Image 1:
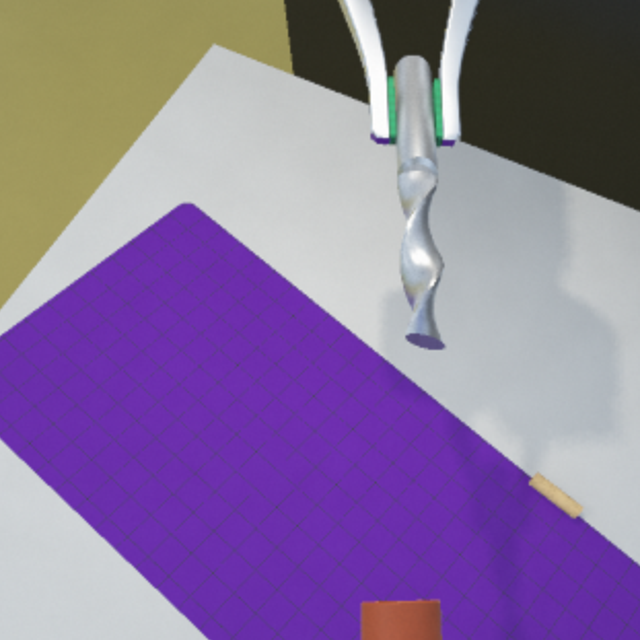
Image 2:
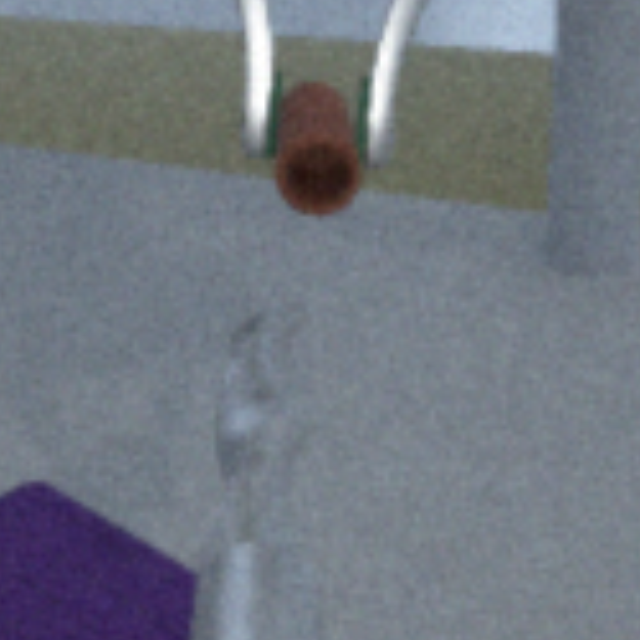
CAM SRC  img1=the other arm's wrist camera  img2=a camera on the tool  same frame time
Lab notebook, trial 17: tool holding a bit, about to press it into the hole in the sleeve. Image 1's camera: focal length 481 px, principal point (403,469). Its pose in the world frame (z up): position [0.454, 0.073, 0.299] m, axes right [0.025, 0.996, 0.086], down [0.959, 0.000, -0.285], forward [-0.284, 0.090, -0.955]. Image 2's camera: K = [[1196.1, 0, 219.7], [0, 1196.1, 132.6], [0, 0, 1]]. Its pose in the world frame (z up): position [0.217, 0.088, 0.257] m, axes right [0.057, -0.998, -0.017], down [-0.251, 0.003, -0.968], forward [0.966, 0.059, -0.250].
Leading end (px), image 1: (425,342)
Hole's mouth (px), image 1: (400,601)
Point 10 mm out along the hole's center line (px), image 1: (399,556)
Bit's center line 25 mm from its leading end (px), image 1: (422,268)
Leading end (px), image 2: (269,328)
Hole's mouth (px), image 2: (318,175)
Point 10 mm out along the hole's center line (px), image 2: (319,188)
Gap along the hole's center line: 68 mm
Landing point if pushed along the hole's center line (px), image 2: (275,201)
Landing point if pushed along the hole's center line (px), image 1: (435,599)
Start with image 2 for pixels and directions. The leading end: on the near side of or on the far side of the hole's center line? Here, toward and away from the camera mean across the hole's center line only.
Far side
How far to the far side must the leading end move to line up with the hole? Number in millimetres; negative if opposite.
-5
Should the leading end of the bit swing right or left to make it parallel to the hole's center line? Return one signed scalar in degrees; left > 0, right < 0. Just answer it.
0
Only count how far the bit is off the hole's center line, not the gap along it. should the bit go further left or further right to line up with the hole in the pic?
further right
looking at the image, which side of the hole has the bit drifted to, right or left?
left
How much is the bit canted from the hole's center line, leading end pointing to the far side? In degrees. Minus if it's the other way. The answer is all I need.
-4
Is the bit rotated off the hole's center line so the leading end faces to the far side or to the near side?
Near side
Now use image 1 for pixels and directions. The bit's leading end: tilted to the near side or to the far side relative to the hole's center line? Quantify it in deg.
4° to the near side
